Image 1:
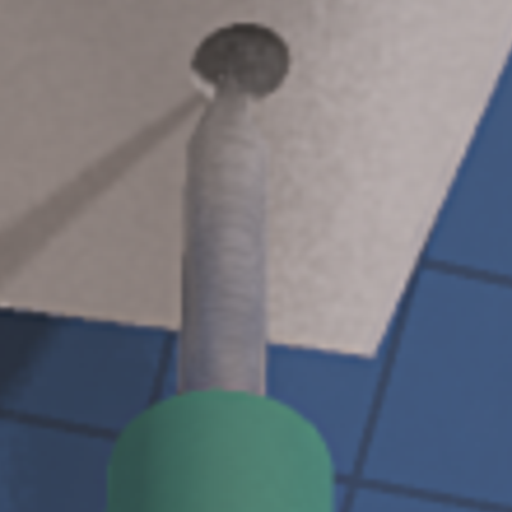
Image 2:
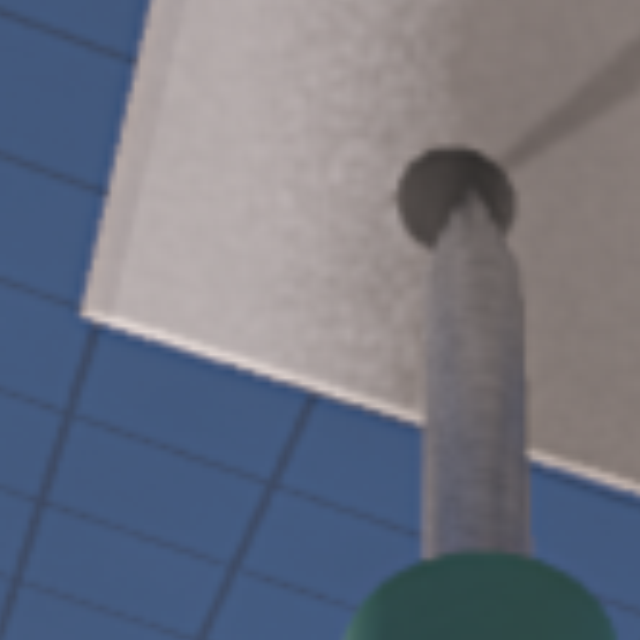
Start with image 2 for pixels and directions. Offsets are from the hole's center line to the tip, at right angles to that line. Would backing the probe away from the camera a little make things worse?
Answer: No

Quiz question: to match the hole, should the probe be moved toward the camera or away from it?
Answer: Away from it

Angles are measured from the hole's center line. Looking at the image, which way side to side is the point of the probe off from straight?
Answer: Left

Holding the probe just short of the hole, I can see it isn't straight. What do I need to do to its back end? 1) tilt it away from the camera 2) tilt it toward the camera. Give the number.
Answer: 2

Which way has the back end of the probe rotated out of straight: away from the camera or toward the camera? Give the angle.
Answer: Away from the camera, 2°

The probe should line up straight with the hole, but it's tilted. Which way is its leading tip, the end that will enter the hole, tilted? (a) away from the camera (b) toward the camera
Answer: b
